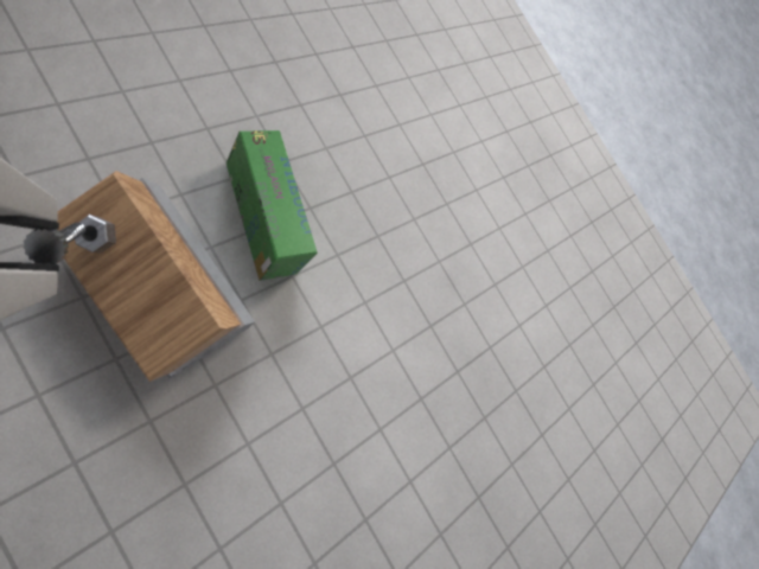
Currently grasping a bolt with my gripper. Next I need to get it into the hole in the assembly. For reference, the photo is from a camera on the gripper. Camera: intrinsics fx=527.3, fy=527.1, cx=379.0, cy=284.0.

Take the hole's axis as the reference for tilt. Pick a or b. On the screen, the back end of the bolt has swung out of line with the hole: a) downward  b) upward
a

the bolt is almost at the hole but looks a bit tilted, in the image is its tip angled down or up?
its tip is angled up.

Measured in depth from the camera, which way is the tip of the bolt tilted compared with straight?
Away from the camera

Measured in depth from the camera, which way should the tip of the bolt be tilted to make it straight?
Toward the camera

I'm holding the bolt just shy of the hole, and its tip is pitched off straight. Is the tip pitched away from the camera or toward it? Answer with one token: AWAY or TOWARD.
AWAY

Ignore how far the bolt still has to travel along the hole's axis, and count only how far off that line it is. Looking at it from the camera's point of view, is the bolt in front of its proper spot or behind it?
front

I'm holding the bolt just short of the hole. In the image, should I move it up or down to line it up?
down

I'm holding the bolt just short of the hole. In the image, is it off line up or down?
up

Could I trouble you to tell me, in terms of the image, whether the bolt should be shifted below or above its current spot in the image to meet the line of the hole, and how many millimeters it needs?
Below, 0.8 mm
